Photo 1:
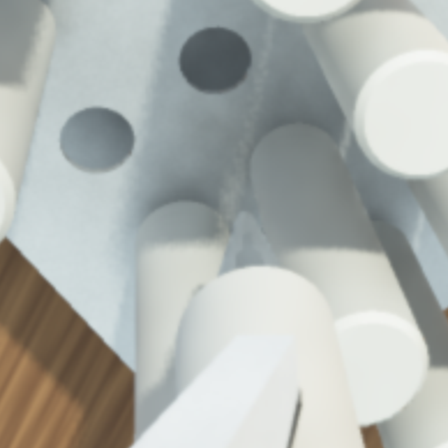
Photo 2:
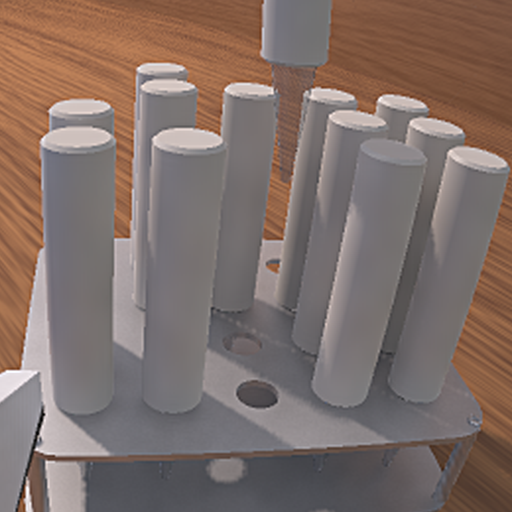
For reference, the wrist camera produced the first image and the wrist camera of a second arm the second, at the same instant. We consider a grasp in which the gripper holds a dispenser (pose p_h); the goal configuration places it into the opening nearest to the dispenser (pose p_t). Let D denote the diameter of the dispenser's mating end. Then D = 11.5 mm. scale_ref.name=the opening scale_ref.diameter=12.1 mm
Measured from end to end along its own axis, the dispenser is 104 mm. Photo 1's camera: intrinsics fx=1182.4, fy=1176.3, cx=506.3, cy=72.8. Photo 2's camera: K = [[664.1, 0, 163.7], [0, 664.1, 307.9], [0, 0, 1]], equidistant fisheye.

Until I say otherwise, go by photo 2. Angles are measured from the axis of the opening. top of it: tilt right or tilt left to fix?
right
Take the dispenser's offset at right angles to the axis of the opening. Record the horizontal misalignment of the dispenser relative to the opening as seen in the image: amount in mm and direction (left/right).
5.6 mm right
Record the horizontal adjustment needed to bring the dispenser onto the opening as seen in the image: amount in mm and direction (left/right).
5.6 mm left
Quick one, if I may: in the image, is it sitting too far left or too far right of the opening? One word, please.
right
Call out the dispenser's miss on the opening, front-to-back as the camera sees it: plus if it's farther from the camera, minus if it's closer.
-1.4 mm
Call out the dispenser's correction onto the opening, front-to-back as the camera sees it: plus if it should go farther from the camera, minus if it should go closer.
+1.4 mm
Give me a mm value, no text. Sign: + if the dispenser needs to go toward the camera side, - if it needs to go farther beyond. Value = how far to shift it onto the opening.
-1.4
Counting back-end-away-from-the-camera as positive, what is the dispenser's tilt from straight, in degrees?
-2 degrees
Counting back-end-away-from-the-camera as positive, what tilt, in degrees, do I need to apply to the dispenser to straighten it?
2 degrees
